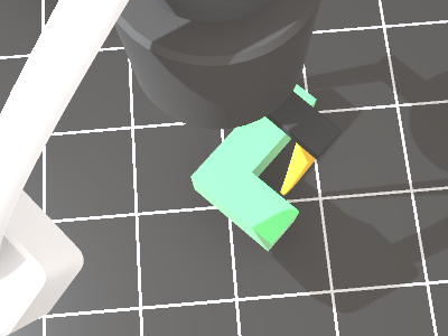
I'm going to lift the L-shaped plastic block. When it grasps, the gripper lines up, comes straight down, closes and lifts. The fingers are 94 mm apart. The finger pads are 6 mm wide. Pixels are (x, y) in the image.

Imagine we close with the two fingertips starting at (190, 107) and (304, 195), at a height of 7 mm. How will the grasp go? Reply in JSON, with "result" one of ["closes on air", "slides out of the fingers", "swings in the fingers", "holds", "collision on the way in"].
{"result": "holds"}
